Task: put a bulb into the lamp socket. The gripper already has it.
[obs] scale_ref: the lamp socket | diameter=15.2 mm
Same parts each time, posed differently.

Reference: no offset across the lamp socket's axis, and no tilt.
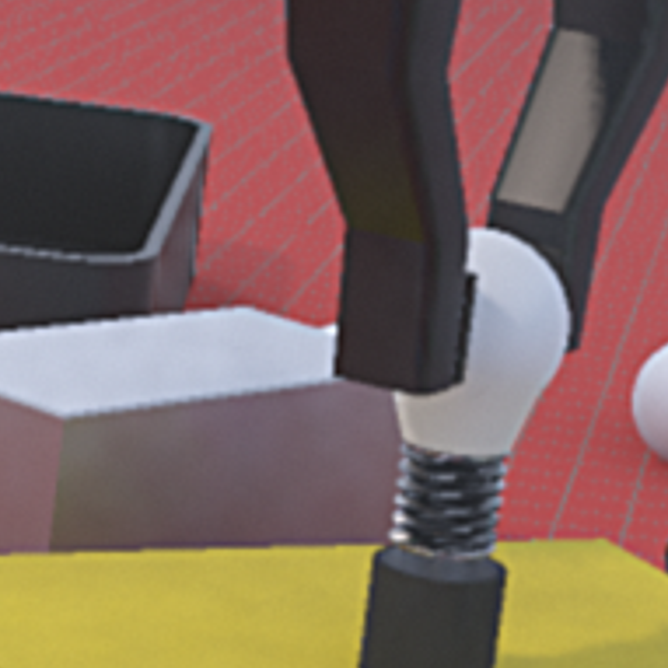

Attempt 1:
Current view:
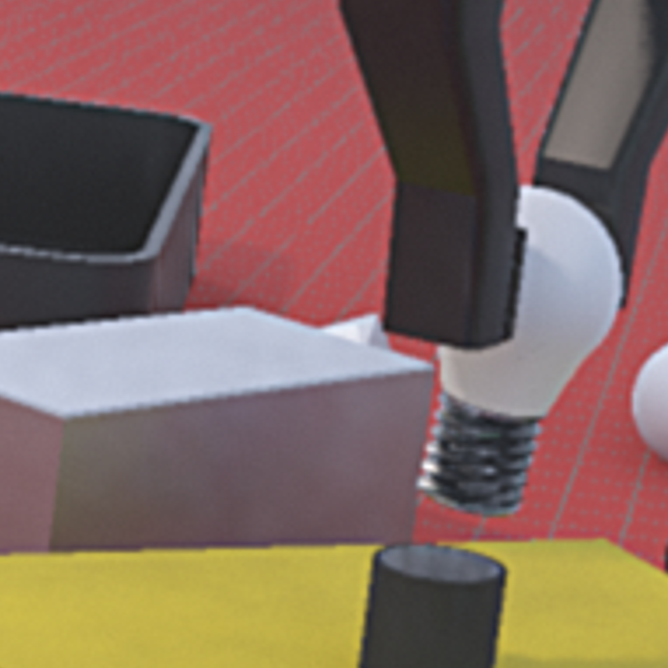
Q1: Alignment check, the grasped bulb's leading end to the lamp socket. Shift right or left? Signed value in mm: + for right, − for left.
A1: -2.4
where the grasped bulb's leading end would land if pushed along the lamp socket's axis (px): [459, 565]

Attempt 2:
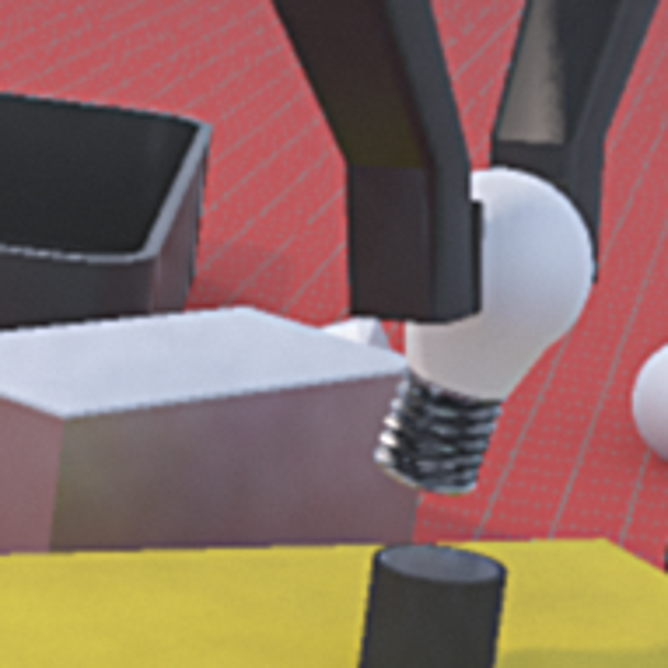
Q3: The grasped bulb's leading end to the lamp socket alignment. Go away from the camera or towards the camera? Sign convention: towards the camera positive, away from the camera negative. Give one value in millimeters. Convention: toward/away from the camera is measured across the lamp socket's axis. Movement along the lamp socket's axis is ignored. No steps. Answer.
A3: 1.7
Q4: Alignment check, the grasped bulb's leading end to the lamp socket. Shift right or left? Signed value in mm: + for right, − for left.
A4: 3.7
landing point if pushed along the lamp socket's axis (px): [412, 556]

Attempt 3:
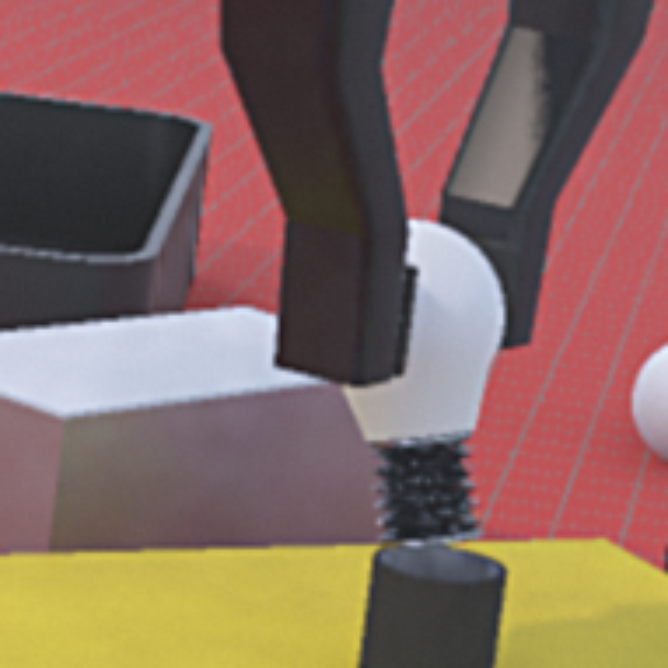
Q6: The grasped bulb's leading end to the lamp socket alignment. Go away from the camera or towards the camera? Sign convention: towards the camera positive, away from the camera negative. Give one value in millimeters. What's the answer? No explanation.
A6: 0.6
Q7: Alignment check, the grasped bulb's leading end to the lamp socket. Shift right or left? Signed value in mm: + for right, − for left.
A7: 1.5
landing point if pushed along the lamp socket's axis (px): [428, 560]

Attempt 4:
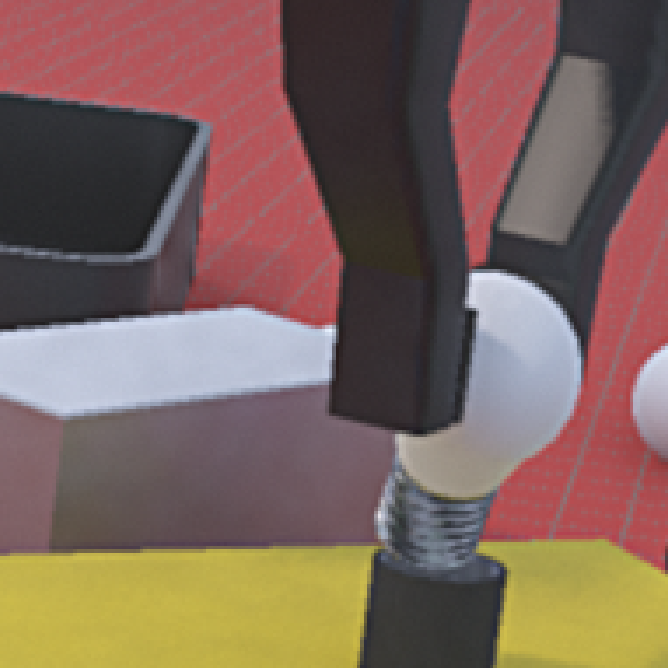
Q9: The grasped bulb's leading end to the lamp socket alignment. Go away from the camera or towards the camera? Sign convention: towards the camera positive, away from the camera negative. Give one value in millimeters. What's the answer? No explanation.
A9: 0.9
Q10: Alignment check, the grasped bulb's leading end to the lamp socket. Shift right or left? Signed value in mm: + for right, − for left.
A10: 2.3
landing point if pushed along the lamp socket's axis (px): [422, 559]

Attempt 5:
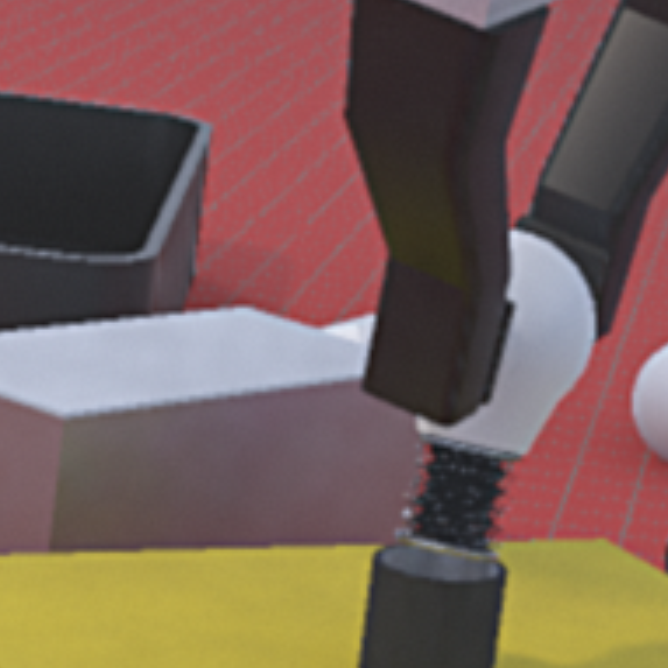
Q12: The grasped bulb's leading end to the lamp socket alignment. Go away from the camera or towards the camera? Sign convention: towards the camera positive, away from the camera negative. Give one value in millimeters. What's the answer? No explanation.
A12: -5.7
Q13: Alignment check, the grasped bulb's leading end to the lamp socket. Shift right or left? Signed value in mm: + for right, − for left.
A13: -0.5
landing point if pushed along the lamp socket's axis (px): [442, 575]

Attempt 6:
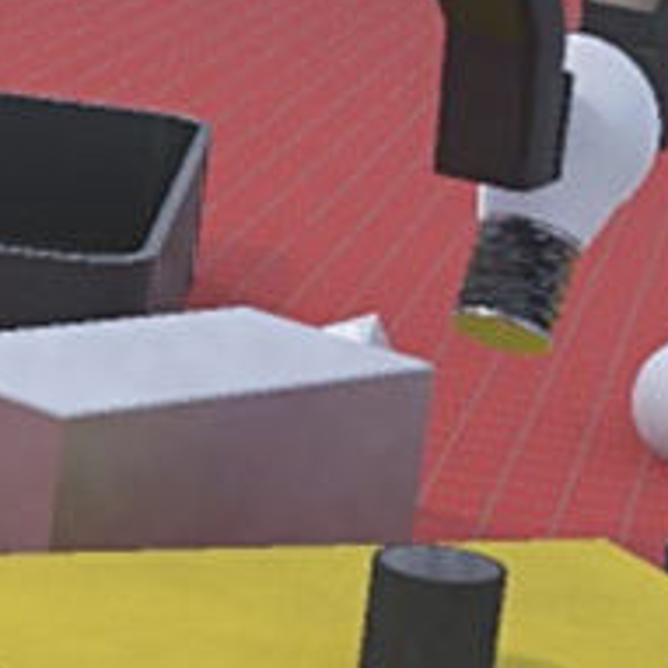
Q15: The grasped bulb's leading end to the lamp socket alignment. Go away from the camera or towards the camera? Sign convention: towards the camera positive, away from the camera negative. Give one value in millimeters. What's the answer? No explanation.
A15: -2.1
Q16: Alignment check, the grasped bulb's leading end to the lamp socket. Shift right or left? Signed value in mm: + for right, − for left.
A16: -3.7
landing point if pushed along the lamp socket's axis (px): [468, 571]

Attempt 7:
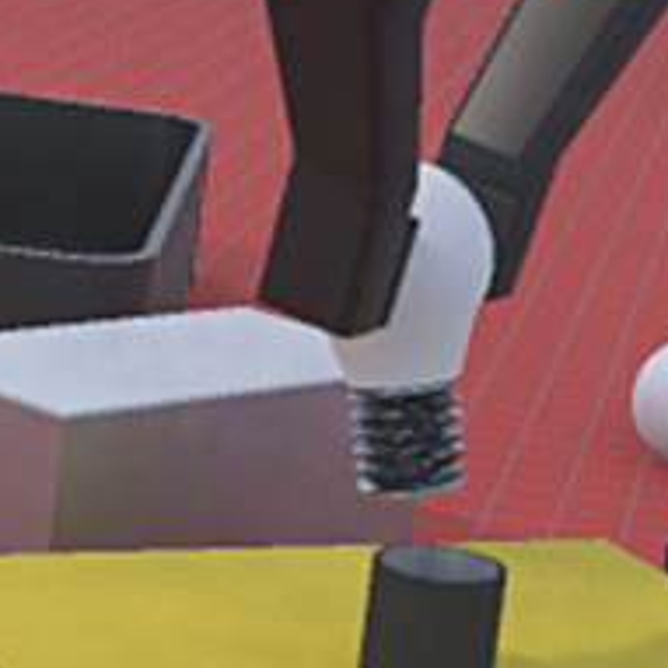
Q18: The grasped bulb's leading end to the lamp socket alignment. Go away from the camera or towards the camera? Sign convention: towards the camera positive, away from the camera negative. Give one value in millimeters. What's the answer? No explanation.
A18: -11.1
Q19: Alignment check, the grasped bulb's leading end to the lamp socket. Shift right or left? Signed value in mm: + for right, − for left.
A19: 4.8
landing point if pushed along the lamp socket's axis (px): [399, 582]
